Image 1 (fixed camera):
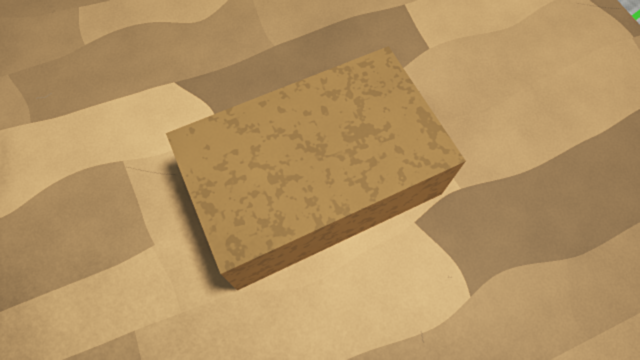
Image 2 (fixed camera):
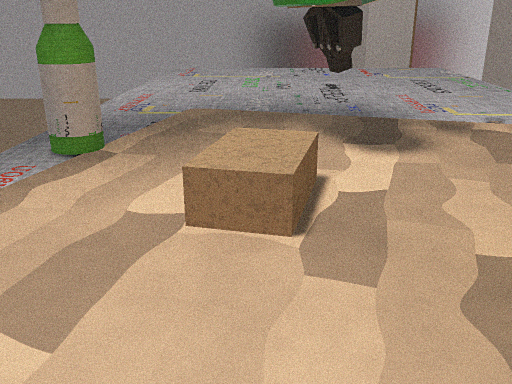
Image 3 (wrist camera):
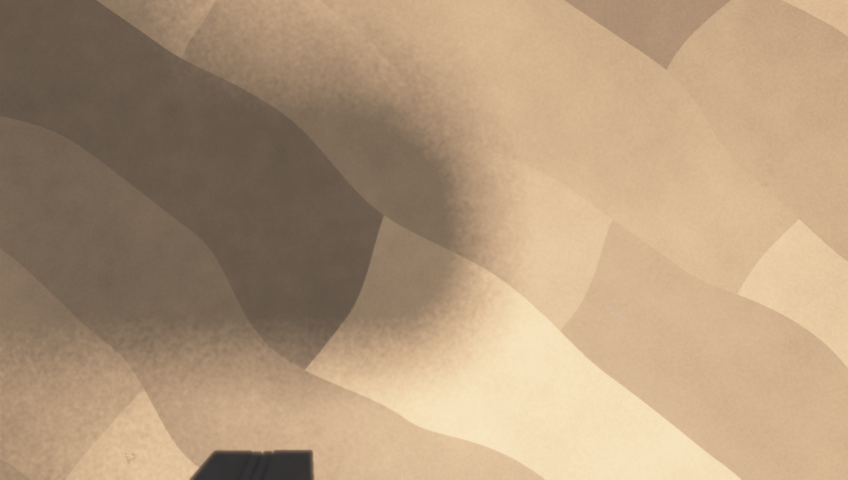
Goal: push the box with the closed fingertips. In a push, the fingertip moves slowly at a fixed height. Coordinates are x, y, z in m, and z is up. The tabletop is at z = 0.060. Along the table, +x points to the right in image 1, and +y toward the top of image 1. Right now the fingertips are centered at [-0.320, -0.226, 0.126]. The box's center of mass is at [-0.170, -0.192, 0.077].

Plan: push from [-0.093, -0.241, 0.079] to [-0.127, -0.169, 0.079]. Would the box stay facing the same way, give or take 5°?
No
